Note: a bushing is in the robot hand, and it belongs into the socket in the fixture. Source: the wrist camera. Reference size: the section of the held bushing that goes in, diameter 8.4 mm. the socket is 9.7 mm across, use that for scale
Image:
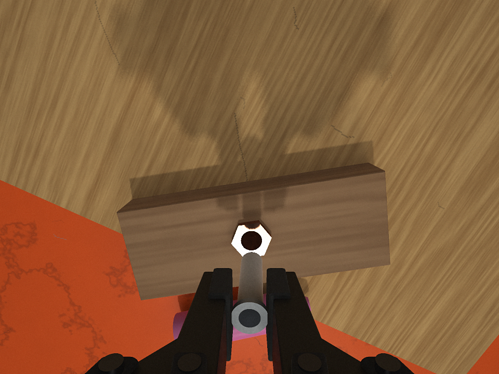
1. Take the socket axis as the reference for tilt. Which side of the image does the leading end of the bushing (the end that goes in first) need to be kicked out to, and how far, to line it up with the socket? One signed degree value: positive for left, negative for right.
1.6°
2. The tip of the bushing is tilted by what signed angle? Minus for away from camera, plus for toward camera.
+2.5°
